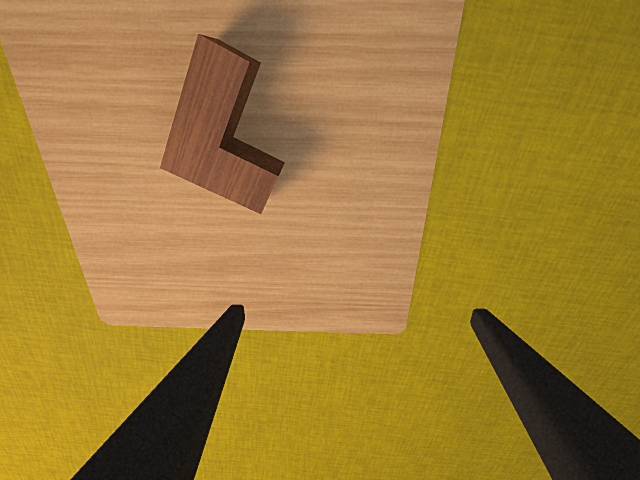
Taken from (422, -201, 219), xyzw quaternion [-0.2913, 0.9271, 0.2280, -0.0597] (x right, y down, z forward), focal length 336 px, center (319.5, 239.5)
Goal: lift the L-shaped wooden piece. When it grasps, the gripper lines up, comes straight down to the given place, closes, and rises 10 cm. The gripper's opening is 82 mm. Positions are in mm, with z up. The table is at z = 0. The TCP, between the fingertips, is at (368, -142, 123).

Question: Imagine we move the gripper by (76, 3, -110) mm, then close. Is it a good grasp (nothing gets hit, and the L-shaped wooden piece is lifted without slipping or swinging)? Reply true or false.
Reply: true
